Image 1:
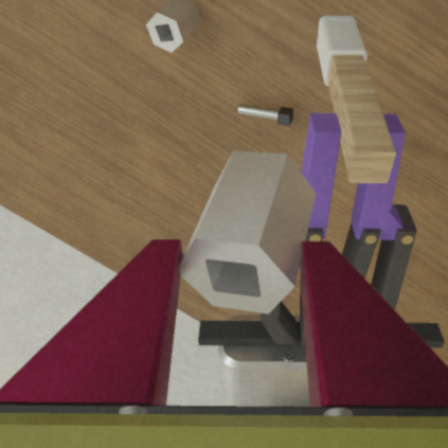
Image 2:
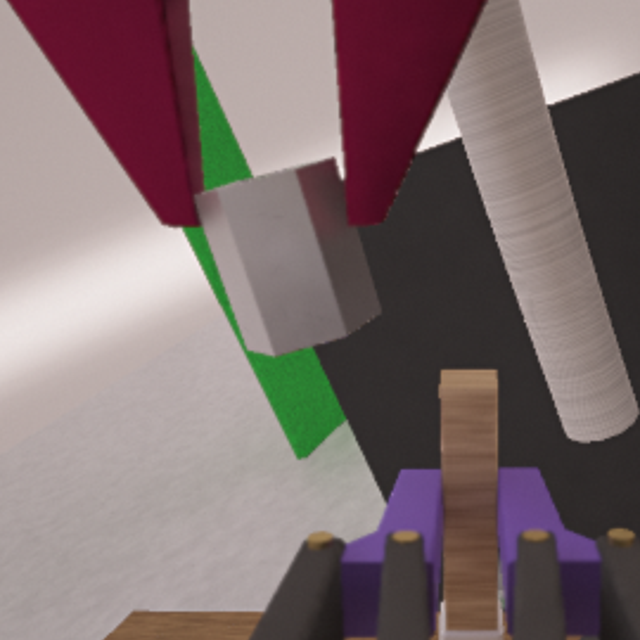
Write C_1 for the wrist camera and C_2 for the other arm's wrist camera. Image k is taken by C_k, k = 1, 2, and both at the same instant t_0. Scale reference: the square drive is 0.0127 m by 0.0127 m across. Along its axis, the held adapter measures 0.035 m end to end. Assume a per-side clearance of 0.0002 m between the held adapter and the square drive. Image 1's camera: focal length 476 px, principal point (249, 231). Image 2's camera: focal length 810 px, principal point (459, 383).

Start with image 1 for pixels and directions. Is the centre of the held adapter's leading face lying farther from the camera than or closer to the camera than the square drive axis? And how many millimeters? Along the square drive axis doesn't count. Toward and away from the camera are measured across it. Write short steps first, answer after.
Image 1: leading end at (264, 188), square drive at (371, 167)
Image 2: leading end at (315, 331), square drive at (468, 378)
Let g be the gap along the axis, d the offset away from image 1's camera, and s the offset to the right in image 1
s ≈ -33.1 mm
In image 1 it looks -2.9 mm out along the axis: 0.66 g + 0.74 d + 0.12 s = -2.9
In image 2 it looks 10.7 mm out along the axis: 0.95 g - 0.31 d + 0.07 s = 10.7
Solving: g = 11.0 mm, d = -8.3 mm
So: 8.3 mm closer
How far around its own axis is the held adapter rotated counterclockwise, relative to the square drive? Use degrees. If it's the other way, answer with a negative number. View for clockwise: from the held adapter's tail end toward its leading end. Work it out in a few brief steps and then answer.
Across its leading end, its midline runs from (218, 184) to (312, 192)
Matched to the square drive, that would run from (217, 180) to (312, 196)
So it's rolled about 7° counterclockwise
So: 7
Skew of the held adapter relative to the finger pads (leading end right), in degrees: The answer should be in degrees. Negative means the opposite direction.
14
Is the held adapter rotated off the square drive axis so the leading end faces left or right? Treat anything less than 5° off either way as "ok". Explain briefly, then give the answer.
Leading end at (264, 188)
30 mm back along its center line: (238, 264)
If it were straight, that would be at (266, 266)
The difference has a component of 26.9 px left
At about 3.85 px/mm, that's 26.9 / 3.85 = 7.0 mm
Its tail end leans asin(7.0 / 30) = 13° that way, so its leading end points right
So: Right
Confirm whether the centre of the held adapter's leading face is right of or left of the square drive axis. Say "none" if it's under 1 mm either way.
Left
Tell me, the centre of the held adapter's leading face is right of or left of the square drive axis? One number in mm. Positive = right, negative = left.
-33.1
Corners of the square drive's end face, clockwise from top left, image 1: (355, 151), (396, 151), (387, 183), (348, 182)
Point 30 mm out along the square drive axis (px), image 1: (390, 237)
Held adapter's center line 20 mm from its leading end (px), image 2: (286, 244)
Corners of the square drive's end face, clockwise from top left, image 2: (441, 369), (496, 369), (498, 387), (439, 387)
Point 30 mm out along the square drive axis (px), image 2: (467, 245)
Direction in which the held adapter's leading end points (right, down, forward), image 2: [0.25, 0.91, 0.32]
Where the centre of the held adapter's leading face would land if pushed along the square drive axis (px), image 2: (318, 378)
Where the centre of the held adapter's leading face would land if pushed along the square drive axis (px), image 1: (263, 164)
